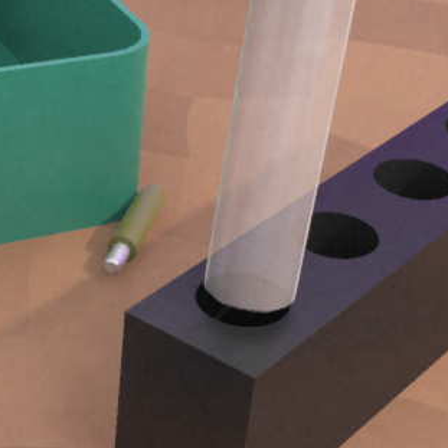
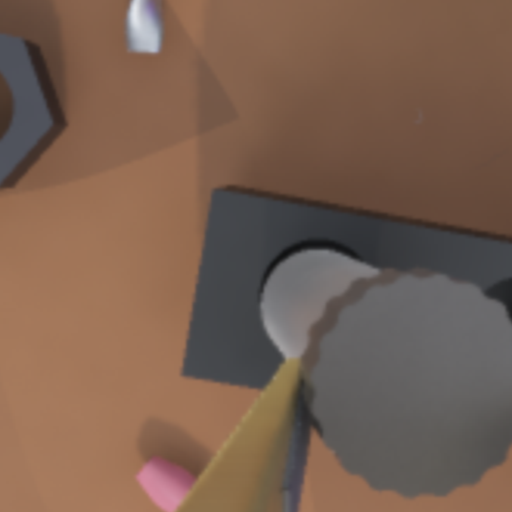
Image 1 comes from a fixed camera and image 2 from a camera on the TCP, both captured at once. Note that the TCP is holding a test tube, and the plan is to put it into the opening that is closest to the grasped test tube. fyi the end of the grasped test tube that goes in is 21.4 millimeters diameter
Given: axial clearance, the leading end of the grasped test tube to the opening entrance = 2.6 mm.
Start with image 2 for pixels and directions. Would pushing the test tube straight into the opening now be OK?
No. Tilt the test tube's back end 7 deg left, pivoting on its leading end. Shift the test tube 1.3 mm up in the image. Then slide it straight in.
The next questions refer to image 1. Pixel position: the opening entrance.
(242,299)
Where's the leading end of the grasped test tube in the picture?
(249,292)
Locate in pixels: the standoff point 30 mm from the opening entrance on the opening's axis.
(258,187)
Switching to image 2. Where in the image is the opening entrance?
(318,297)
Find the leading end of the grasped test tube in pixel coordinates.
(317,305)
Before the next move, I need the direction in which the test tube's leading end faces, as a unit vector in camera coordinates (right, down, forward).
[-0.21, -0.11, 0.97]
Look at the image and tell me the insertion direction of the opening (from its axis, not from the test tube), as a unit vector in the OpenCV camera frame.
[-0.08, -0.12, 0.99]
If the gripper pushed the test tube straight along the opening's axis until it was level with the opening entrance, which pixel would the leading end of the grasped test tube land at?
(317,304)
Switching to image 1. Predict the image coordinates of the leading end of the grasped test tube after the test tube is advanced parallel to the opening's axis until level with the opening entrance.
(247,301)
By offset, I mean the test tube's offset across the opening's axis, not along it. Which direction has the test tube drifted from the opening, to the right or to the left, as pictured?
It has drifted to the right.
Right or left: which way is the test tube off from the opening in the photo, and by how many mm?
Right, 1.2 mm
